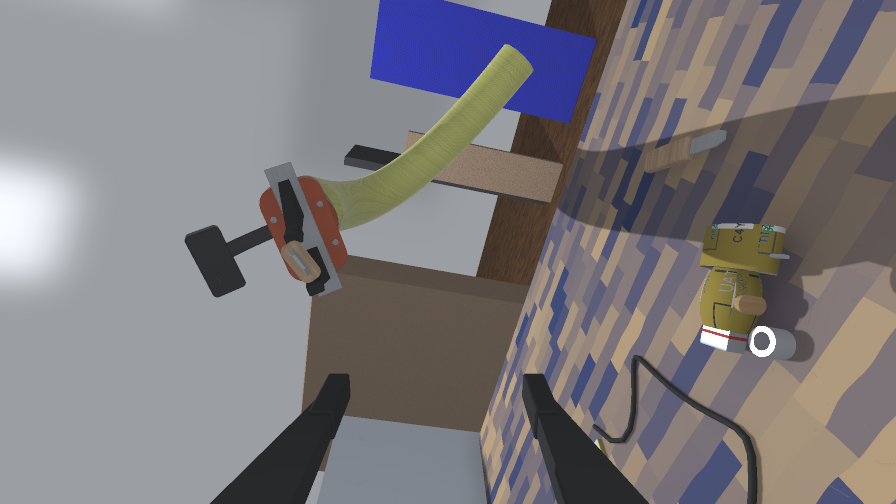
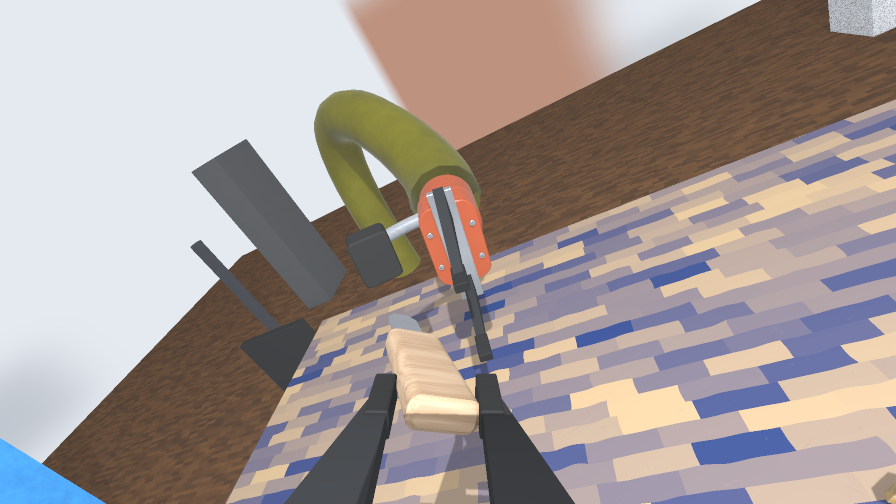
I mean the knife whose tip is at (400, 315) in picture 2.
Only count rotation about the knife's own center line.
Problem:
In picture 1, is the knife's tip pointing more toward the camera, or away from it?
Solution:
Toward
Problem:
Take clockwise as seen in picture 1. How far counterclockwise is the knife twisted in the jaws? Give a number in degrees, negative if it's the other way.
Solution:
+14.3
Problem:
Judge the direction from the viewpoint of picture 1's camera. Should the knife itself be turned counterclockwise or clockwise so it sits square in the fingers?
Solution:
Clockwise
